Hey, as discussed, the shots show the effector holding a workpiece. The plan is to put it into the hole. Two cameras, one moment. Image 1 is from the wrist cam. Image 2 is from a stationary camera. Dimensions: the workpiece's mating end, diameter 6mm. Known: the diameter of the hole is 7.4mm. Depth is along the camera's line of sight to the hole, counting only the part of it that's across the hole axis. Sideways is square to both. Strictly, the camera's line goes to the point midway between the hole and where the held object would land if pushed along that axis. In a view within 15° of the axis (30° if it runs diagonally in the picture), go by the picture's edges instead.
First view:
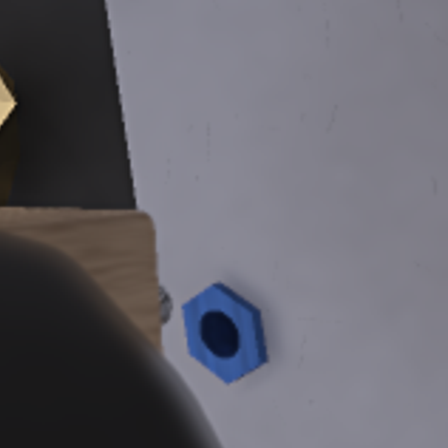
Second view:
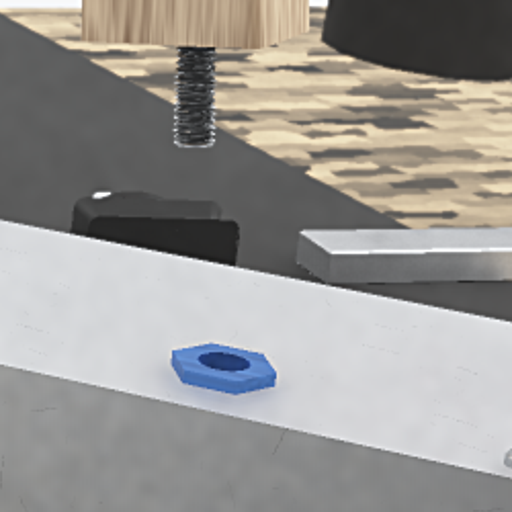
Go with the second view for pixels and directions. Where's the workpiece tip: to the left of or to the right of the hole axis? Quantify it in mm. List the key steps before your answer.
Tip at (194, 144), hole at (224, 361)
Gap along the axis ≈ 26.4 mm
Pushed straight in, it lands at (172, 320)
Its miss has a component of 56.6 px left
Scale that way ≈ 7.05 px/mm
Offset = 56.6 / 7.05 = 8.0 mm
So: 8.0 mm left
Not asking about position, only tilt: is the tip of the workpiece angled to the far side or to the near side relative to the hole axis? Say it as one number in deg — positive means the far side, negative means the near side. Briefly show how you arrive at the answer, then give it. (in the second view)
Tip at (194, 144)
10 mm back along its center line: (195, 73)
If it were straight, that would be at (202, 75)
The difference has a component of 1.4 px to the far side
At about 1.55 px/mm, that's 1.4 / 1.55 = 0.9 mm
Its rear end leans asin(0.9 / 10) = 5° that way, so its tip points to the near side
So: -5
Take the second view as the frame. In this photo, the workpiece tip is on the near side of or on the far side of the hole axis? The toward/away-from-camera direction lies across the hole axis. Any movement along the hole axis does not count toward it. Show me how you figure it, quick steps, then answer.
The second view: tip at (194, 144), hole at (224, 361)
The first view: tip at (154, 303), hole at (219, 334)
Let g be the gap along the axis, d the offset away from the second view's camera, and s the offset to the right in the second view
s ≈ -8.0 mm
In the second view it looks 30.0 mm out along the axis: 0.94 g + 0.33 d = 30.0
In the first view it looks 5.9 mm out along the axis: 0.67 g - 0.73 d + 0.09 s = 5.9
Solving: g = 26.5 mm, d = 15.3 mm
So: far side
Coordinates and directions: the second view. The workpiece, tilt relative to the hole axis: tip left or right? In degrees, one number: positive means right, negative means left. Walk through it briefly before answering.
Tip at (194, 144)
10 mm back along its center line: (195, 73)
If it were straight, that would be at (202, 75)
The difference has a component of 7.0 px left
At about 7.15 px/mm, that's 7.0 / 7.15 = 1.0 mm
Its rear end leans asin(1.0 / 10) = 6° that way, so its tip points right
So: +6
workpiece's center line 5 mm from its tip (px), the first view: (129, 308)
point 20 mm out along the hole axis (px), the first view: (128, 368)
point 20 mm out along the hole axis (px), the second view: (242, 224)
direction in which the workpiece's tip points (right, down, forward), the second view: [0.00, 0.97, 0.26]
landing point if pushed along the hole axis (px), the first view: (279, 262)
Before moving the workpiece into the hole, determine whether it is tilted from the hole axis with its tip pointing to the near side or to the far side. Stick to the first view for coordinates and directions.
far side
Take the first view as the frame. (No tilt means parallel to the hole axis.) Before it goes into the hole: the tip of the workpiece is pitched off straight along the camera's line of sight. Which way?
Away from the lens
